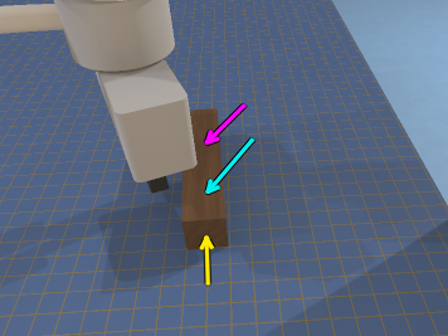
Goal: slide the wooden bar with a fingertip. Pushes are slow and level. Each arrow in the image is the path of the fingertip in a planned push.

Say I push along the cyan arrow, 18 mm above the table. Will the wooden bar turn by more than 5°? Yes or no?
Yes
